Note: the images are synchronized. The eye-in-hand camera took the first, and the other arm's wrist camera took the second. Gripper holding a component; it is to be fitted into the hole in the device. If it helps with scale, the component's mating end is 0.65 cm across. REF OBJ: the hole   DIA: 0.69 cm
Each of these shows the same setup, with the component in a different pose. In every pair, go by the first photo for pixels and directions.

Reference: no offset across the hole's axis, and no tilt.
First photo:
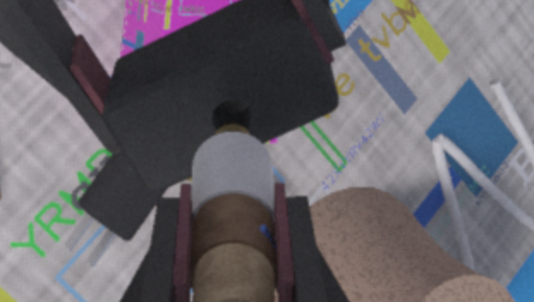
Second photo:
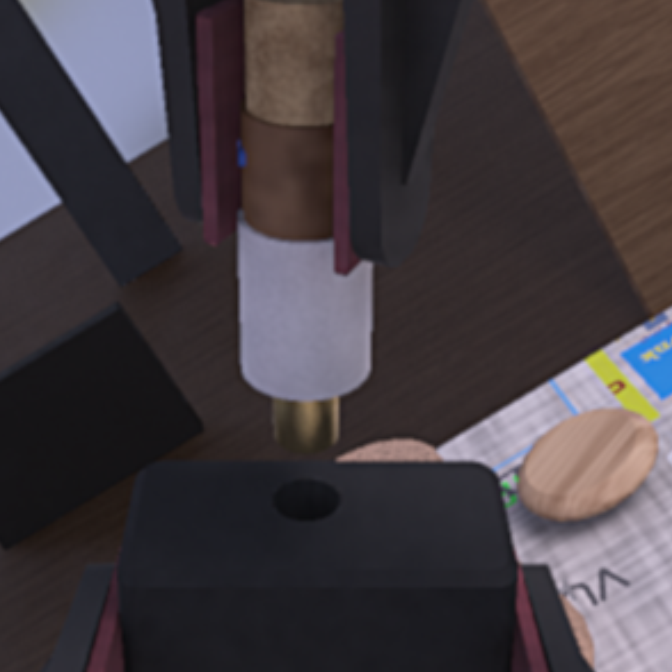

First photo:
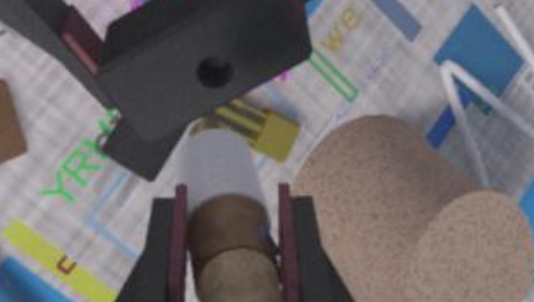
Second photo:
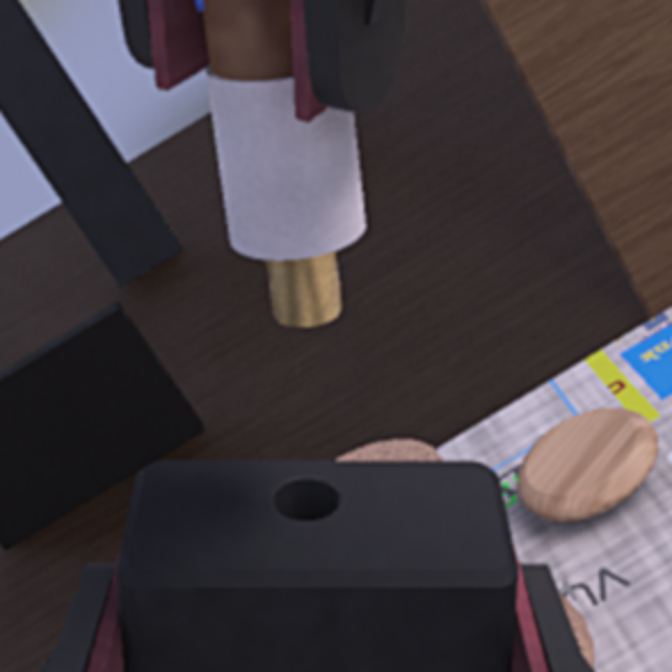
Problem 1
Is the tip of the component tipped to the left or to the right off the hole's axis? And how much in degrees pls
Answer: Left, 7 degrees
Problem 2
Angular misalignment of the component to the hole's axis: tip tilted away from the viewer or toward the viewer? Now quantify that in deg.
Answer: Away, 1 degree
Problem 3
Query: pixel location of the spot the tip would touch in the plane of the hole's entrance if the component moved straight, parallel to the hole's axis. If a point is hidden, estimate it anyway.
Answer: [209, 67]
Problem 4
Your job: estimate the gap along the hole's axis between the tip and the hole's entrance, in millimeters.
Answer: 23 mm

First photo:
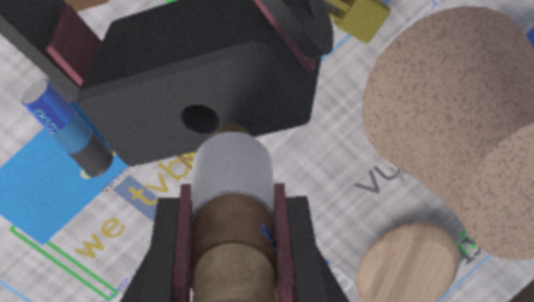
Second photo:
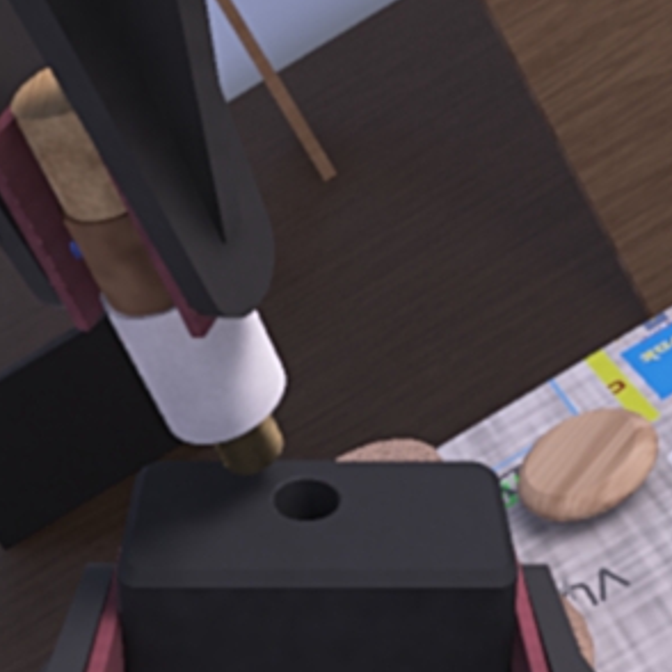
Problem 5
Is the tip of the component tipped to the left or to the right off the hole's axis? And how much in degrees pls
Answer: Left, 7 degrees
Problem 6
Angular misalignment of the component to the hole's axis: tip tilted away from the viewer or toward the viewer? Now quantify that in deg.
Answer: Away, 20 degrees
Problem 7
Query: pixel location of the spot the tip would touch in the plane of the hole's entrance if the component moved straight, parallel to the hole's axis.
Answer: [236, 125]
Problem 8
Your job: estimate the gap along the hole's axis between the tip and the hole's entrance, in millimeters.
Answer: 4 mm

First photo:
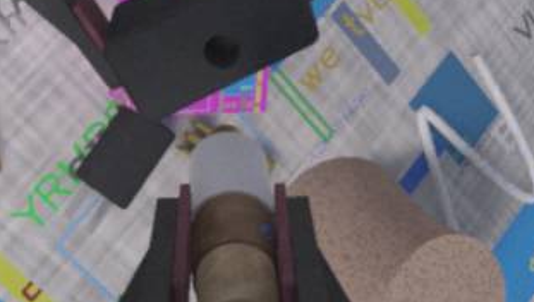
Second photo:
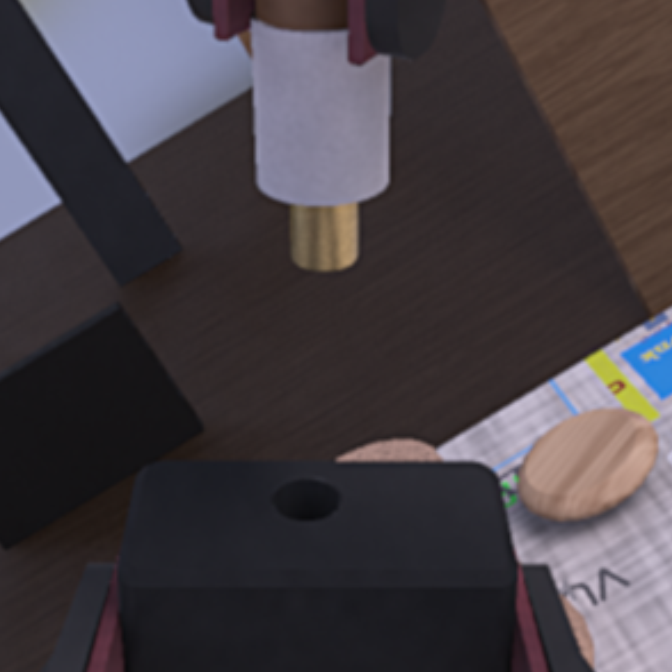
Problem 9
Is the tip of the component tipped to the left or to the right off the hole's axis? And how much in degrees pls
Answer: Left, 1 degree
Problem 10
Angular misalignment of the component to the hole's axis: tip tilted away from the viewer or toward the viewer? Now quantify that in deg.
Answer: 0 degrees
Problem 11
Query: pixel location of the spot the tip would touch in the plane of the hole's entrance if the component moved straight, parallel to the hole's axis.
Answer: [223, 73]
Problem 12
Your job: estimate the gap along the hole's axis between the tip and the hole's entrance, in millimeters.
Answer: 26 mm

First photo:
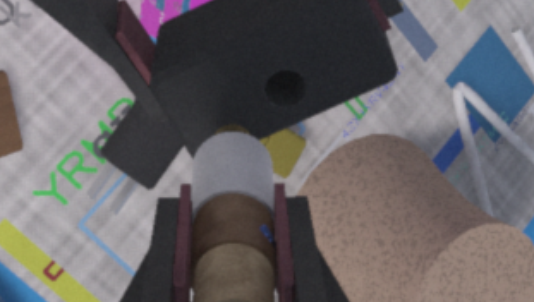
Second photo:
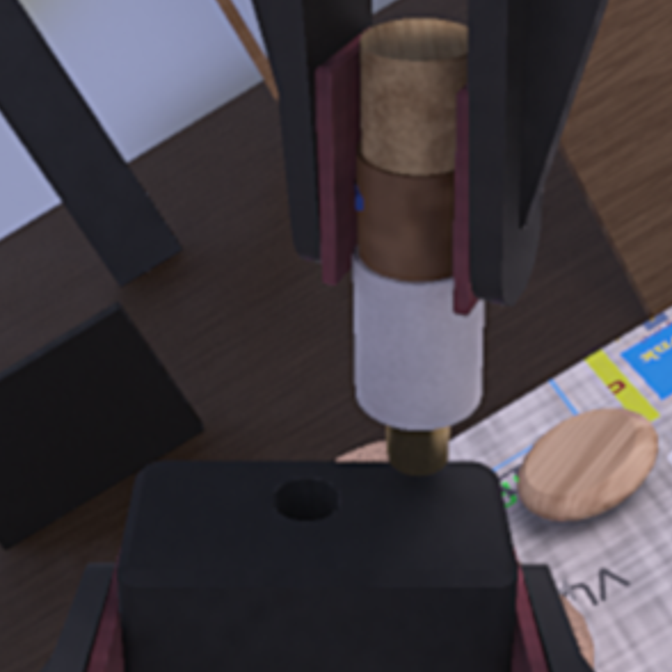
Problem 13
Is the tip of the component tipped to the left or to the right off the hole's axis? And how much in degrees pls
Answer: 0 degrees
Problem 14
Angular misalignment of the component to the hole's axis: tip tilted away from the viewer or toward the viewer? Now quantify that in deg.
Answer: Away, 4 degrees
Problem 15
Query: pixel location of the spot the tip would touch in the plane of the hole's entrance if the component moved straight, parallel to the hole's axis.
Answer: [232, 131]
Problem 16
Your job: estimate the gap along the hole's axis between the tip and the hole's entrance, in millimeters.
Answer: 3 mm
